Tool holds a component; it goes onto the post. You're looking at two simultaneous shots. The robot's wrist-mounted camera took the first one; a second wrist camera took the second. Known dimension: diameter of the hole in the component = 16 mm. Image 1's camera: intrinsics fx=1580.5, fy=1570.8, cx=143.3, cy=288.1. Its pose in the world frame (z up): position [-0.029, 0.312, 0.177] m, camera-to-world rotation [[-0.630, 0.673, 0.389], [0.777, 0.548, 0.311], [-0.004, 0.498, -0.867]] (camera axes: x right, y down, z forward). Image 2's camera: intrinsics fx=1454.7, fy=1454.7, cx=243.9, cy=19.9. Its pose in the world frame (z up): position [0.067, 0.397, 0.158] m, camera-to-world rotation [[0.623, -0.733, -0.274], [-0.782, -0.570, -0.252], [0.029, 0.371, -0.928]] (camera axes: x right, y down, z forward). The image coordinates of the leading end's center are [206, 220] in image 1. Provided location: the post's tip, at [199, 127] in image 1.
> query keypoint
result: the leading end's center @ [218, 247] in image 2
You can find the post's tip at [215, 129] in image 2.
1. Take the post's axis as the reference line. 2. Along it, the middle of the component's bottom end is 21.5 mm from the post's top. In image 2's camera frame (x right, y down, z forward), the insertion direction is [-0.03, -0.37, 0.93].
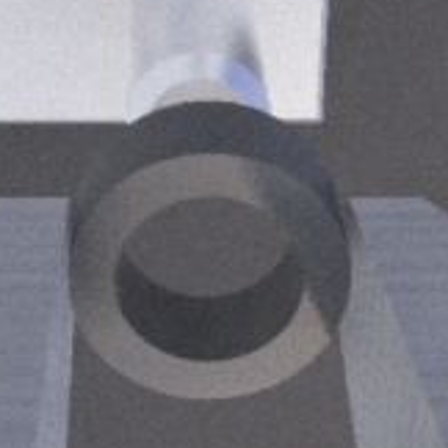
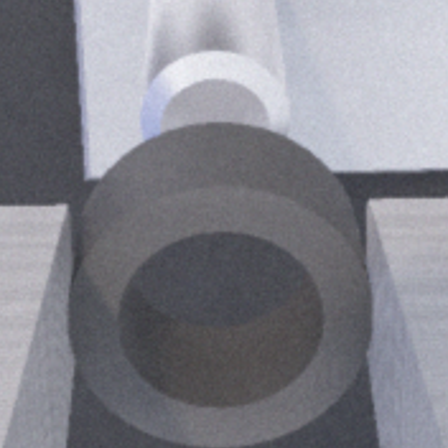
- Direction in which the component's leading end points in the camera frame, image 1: [0.01, -0.50, 0.87]
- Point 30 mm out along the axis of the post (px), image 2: [219, 297]
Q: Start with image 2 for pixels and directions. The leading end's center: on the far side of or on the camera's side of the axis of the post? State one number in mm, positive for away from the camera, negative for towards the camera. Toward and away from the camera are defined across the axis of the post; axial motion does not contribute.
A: +0.5
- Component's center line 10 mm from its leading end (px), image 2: [220, 313]
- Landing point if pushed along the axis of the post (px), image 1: [199, 123]
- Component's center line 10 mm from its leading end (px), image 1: [209, 274]
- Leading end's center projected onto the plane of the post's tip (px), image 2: [215, 133]
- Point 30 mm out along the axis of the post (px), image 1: [209, 271]
